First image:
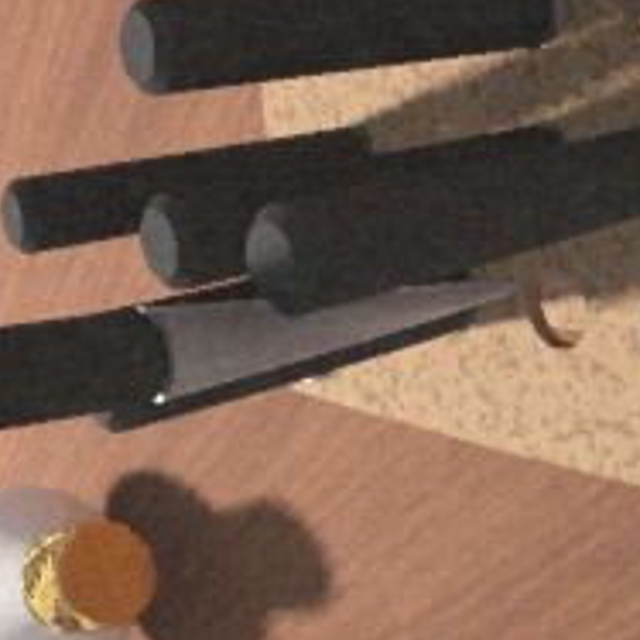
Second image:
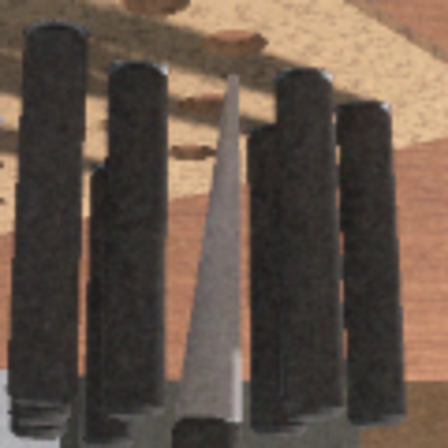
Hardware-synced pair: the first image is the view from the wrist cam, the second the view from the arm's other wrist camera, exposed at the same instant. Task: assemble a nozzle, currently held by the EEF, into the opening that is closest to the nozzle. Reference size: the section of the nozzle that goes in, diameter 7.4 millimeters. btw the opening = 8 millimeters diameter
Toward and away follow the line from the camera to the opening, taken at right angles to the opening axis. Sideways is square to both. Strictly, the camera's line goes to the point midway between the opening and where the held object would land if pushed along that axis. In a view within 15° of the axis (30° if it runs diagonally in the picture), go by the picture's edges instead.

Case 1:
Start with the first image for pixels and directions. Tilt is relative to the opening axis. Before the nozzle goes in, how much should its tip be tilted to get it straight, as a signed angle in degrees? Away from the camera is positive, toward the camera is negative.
-3°
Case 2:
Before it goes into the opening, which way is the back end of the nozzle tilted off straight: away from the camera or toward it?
The back end is tilted 3° toward the camera.
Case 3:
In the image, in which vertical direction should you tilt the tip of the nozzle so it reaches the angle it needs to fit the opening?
Up
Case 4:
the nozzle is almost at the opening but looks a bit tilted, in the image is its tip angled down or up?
its tip is angled down.
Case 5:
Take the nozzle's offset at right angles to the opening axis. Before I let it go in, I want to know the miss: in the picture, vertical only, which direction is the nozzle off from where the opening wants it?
Up
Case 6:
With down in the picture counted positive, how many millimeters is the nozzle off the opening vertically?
-4 mm
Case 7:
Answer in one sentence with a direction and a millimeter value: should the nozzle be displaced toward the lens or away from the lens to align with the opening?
It should be displaced 2 mm toward the lens.
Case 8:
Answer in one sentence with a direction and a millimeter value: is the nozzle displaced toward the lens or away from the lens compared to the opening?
It is displaced 2 mm away from the lens.
